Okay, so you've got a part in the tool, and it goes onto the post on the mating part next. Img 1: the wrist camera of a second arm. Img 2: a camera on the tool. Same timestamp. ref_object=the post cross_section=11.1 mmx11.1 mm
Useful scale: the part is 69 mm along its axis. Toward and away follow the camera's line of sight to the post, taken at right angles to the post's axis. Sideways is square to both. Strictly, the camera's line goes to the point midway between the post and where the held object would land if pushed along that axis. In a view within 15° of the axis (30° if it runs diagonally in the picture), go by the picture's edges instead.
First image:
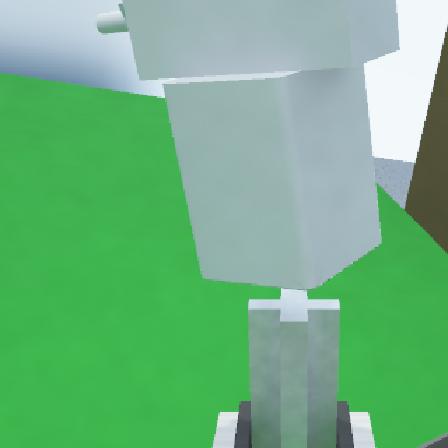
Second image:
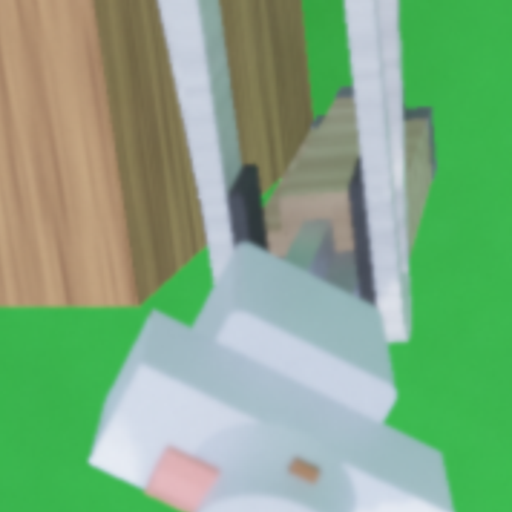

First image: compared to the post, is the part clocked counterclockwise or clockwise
clockwise
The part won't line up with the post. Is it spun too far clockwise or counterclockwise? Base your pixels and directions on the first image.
It's spun 34° too far clockwise.
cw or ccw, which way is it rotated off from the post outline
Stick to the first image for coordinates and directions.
cw
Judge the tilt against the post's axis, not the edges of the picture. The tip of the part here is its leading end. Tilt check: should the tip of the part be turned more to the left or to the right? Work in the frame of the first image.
left
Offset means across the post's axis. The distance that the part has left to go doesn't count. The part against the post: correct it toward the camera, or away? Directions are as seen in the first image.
away
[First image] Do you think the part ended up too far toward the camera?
Yes
